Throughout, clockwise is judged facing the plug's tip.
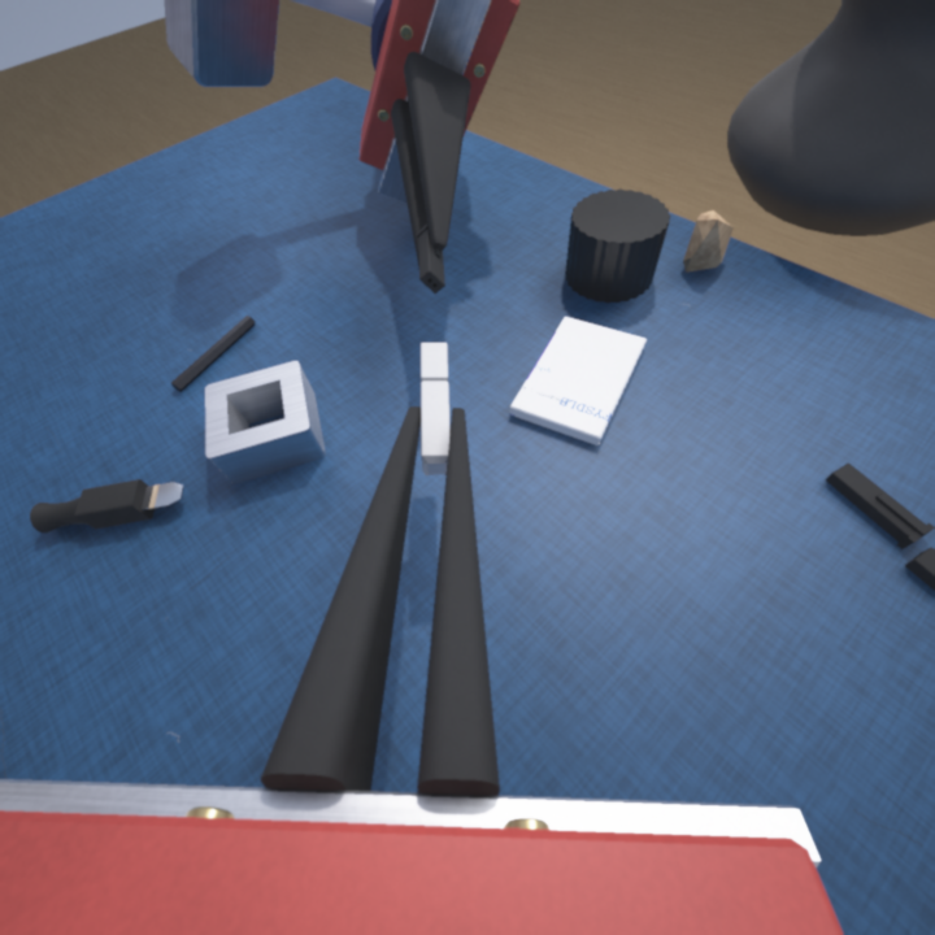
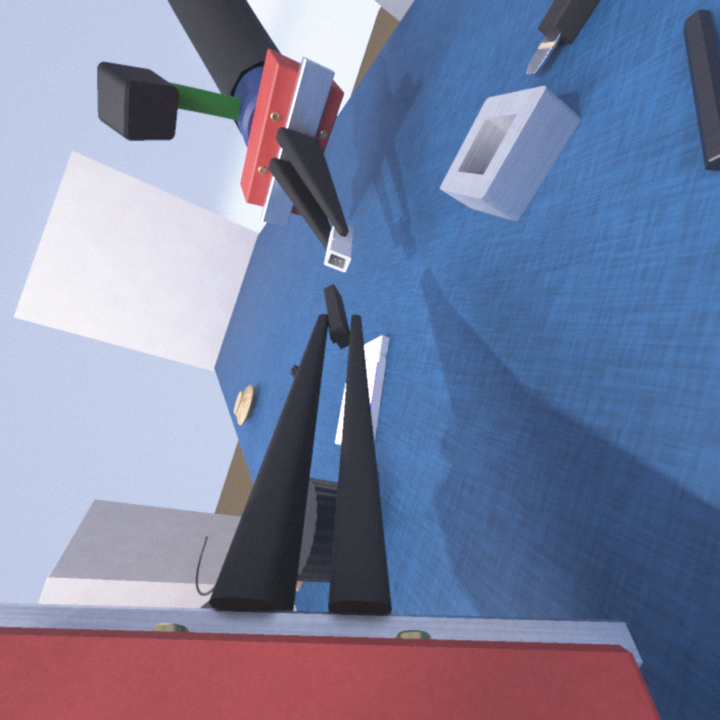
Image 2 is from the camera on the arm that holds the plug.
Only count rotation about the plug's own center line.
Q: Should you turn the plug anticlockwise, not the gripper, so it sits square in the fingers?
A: Yes
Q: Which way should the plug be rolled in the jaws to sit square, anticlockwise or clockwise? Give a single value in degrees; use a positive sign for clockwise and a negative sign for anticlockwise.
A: -25
